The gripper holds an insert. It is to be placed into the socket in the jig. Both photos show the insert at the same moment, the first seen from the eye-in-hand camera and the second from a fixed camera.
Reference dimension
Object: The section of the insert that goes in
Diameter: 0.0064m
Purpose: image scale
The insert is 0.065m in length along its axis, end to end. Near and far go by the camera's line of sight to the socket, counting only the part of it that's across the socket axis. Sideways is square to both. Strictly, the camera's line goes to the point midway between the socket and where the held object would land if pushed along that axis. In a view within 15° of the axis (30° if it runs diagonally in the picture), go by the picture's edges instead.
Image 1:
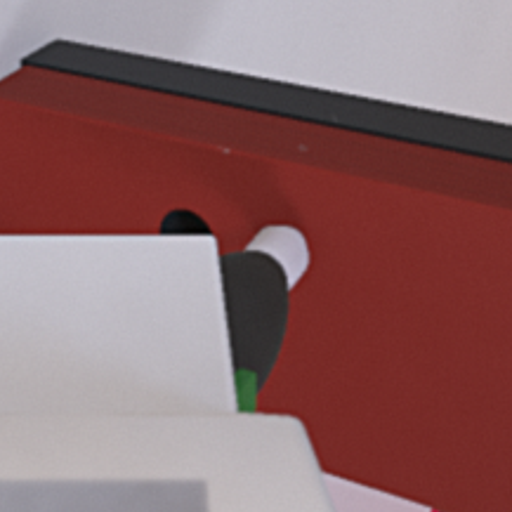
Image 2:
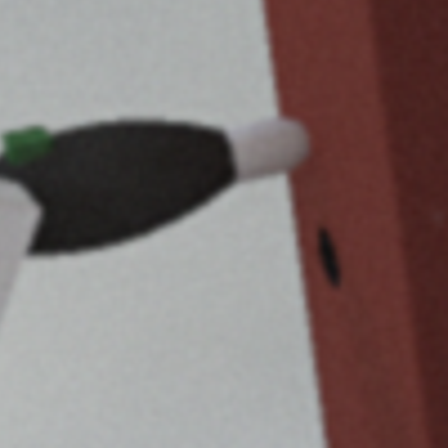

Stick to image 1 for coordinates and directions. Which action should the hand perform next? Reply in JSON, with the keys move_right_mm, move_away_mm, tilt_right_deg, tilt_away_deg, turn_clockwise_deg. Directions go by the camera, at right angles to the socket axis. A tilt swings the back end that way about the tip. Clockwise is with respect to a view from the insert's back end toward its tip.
{"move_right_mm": -8.8, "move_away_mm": 10.2, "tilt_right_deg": -1, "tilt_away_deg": 2, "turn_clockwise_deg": 0}
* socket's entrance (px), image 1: [186, 237]
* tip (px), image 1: [289, 242]
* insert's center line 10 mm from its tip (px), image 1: [256, 282]
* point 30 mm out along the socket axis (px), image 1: [51, 365]
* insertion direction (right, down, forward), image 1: [0.48, -0.25, 0.84]
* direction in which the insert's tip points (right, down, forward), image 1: [0.45, -0.24, 0.86]
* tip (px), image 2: [303, 140]
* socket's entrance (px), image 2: [328, 257]
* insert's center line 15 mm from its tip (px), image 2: [175, 168]
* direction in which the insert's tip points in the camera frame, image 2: [0.94, -0.17, 0.31]
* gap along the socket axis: 0 mm
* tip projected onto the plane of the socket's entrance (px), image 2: [304, 139]
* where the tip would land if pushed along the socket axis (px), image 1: [290, 241]
